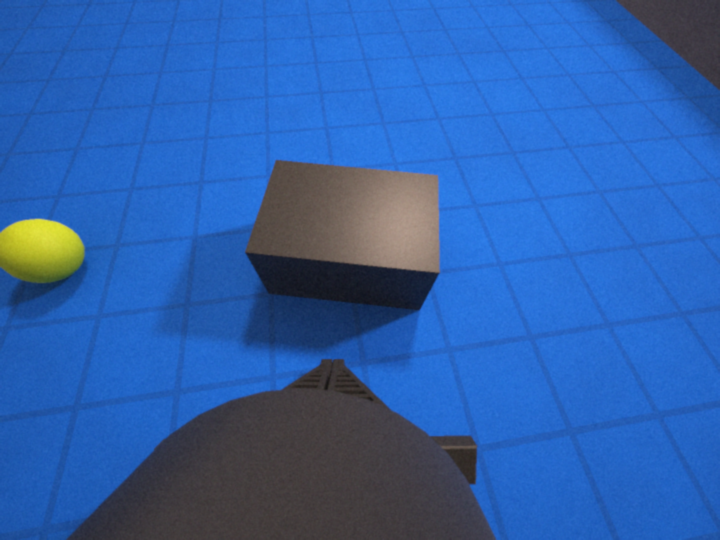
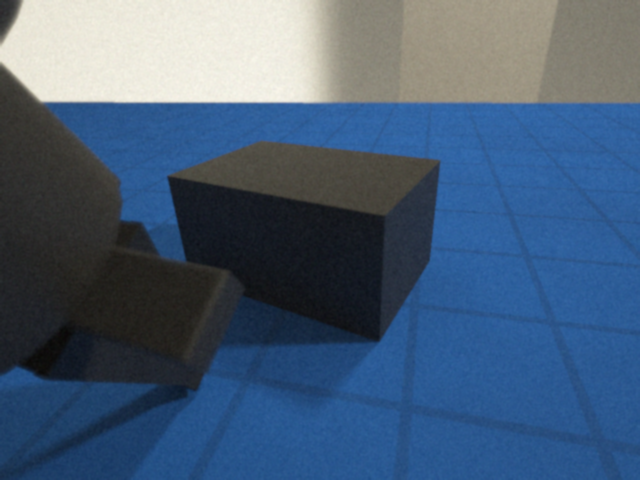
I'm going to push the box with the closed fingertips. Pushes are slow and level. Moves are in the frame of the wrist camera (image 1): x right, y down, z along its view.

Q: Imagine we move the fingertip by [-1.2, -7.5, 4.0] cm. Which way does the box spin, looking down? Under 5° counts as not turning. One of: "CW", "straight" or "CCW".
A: CW

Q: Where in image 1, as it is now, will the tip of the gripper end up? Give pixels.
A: [319, 235]

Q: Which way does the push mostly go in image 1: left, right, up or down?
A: up

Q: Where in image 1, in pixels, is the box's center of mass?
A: [349, 237]
